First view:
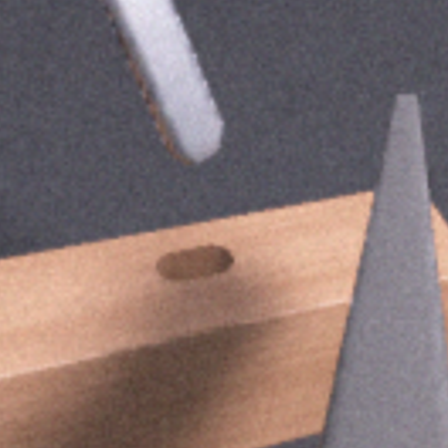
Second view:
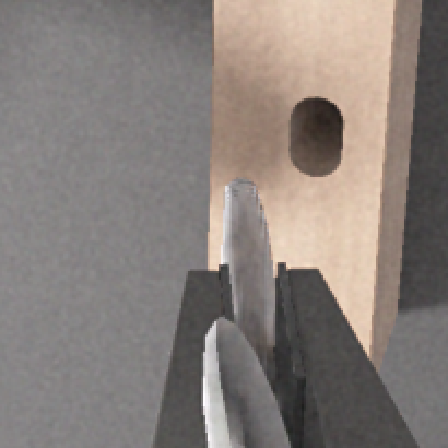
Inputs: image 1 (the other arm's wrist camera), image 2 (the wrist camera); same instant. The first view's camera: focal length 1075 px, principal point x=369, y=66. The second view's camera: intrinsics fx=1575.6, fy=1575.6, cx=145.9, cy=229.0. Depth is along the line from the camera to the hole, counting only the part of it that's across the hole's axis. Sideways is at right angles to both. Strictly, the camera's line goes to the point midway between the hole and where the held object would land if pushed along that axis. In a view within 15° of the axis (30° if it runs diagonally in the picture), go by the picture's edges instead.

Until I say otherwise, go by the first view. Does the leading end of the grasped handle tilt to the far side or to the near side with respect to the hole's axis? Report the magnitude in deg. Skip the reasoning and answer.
9° to the near side
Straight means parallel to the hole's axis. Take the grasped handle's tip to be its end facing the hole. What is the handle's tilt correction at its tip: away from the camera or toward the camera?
The tip needs 9° away from the camera.
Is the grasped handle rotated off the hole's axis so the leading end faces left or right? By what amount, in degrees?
21° right
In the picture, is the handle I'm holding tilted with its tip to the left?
No
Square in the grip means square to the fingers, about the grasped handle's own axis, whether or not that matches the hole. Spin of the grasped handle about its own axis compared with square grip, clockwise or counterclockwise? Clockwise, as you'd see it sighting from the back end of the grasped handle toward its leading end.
Counterclockwise
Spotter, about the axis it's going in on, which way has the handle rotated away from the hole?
Counterclockwise
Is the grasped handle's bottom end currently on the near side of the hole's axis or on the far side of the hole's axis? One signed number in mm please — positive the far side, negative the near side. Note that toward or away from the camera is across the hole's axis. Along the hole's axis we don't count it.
-5.3
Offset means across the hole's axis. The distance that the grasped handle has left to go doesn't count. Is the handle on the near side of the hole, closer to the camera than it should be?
Yes
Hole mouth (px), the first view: x=195, y=262
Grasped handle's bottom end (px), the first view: x=203, y=155
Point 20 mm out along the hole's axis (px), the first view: x=194, y=184
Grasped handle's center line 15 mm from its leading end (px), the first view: x=173, y=86
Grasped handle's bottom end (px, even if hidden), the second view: x=246, y=209
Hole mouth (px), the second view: x=316, y=137
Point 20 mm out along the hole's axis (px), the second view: x=292, y=184
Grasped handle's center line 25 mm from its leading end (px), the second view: x=247, y=236
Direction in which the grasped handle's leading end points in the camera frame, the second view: [0.05, -0.17, 0.98]
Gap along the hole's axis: 30.6 mm
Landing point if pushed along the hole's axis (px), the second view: x=285, y=135
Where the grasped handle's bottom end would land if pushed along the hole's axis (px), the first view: x=203, y=279
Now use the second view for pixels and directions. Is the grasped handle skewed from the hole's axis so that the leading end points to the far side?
Yes
